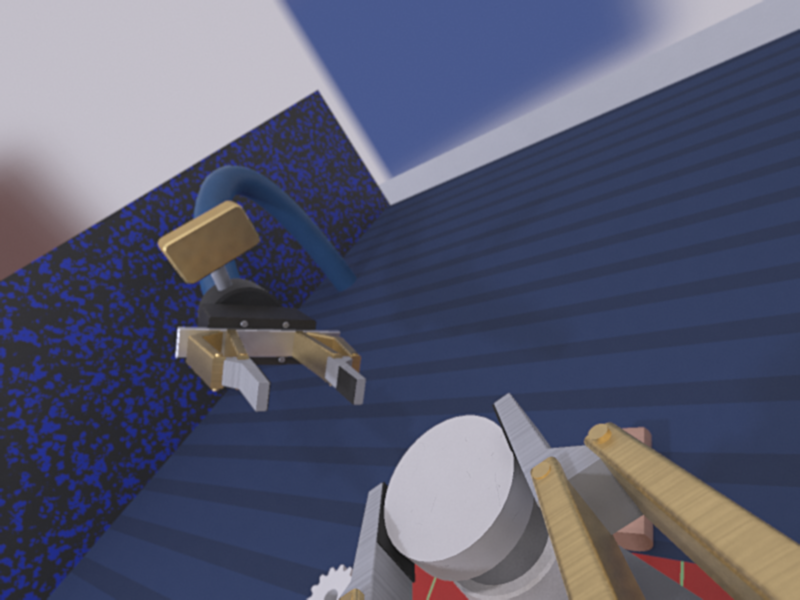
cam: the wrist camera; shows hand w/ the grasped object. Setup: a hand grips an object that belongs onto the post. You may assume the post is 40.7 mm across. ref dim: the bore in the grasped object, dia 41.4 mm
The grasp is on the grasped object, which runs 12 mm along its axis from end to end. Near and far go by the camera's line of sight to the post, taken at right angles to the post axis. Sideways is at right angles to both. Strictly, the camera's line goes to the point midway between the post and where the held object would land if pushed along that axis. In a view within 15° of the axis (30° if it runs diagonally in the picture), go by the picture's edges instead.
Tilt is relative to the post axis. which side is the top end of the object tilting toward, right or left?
left

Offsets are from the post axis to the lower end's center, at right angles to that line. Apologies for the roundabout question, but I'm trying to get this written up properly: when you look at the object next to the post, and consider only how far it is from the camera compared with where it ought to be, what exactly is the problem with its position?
It's too far from the camera

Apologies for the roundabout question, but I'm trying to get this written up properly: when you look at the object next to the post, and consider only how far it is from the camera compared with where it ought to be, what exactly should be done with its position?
Move it closer to the camera

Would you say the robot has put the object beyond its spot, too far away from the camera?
Yes

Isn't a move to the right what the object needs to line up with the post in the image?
Yes
